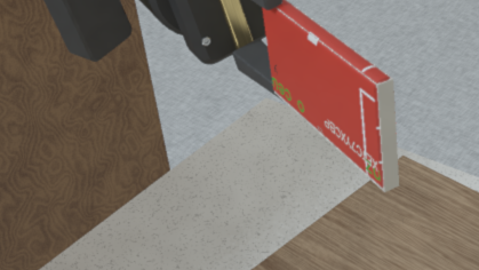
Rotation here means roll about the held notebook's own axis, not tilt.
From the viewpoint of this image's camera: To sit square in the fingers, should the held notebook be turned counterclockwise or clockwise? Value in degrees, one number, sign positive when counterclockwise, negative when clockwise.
10

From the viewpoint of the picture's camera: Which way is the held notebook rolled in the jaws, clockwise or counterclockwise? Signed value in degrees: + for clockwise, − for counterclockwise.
10

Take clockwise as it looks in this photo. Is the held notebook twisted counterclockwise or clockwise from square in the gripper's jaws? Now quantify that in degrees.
Clockwise, 10°

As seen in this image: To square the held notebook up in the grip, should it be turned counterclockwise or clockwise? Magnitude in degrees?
Counterclockwise, 10°
